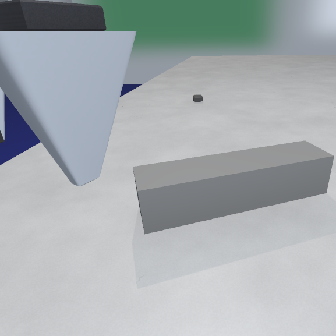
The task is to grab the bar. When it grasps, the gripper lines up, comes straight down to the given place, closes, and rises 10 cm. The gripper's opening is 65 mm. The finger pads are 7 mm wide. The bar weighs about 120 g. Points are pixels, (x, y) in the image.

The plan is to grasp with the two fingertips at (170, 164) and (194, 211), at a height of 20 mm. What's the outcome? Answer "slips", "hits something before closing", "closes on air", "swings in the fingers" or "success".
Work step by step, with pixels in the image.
Way in: clear.
The fingers overlap it by 10 mm from their tips.
Width at the pads: 31 mm
Once gripped, the pads press on it head-on.
Weight: about 120 g
Center of mass: (236, 180), 39 mm horizontally from the middle of where it's gripped
The pads can hold that.
Answer: success
